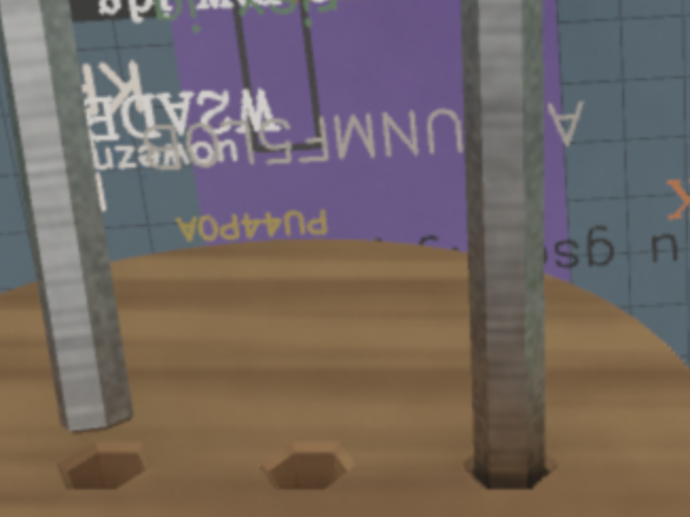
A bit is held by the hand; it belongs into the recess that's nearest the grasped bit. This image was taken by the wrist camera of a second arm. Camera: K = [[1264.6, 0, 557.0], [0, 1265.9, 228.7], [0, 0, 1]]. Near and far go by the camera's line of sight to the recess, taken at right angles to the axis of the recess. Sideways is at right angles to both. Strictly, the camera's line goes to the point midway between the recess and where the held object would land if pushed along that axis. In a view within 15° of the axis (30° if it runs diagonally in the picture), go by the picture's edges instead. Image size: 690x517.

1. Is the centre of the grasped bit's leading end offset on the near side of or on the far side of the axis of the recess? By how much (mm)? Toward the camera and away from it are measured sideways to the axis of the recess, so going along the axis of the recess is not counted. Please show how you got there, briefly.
Tip at (97, 424), recess at (105, 464)
Gap along the axis ≈ 3.1 mm
Pushed straight in, it lands at (104, 465)
Its miss has a component of 1.1 px to the near side
Scale that way ≈ 8.18 px/mm
Offset = 1.1 / 8.18 = 0.1 mm
Final answer: 0.1 mm to the near side
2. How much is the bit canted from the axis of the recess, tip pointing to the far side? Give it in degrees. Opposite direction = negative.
-17
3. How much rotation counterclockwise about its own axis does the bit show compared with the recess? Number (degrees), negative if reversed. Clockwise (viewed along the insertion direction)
5
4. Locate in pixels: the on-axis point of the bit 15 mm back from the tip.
(60, 188)
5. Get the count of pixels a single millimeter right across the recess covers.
16.7
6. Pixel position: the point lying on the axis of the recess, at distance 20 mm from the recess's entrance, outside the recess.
(57, 170)
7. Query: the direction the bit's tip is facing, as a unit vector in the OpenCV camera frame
[0.11, 0.99, 0.12]
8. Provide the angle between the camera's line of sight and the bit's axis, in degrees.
77
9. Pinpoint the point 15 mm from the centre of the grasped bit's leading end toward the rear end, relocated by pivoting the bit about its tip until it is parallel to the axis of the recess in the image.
(61, 202)
